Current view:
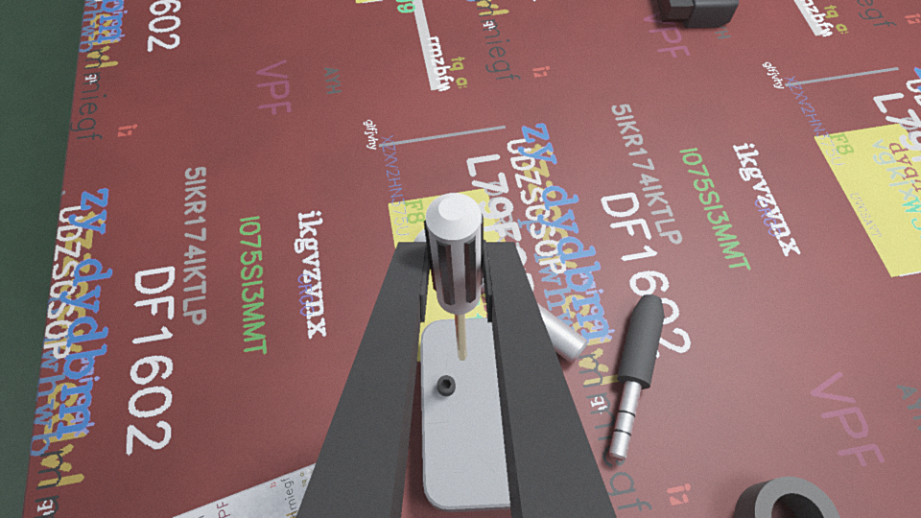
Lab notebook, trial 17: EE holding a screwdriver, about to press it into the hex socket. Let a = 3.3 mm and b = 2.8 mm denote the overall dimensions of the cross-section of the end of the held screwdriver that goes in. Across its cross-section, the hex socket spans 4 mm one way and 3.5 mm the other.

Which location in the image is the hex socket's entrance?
x=446, y=383
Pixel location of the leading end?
x=462, y=356
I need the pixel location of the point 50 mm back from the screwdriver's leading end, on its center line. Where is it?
x=458, y=293
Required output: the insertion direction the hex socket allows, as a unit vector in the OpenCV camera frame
[0.00, 0.44, 0.90]
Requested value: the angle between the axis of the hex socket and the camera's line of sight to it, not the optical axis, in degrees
15°
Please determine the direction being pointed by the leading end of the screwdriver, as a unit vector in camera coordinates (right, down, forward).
[0.03, 0.48, 0.88]
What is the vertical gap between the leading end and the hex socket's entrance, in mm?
16.5 mm
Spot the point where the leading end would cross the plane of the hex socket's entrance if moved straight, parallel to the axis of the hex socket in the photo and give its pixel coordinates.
x=462, y=370
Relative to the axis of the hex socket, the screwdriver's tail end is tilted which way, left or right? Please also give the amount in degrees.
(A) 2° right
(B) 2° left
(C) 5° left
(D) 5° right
B
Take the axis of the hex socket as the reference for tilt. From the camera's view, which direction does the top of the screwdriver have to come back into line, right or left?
Right
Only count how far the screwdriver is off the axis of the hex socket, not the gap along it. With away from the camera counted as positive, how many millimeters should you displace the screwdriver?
-4.9 mm
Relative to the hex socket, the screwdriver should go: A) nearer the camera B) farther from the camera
A
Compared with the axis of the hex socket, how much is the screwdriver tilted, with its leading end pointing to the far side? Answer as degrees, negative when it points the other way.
-2
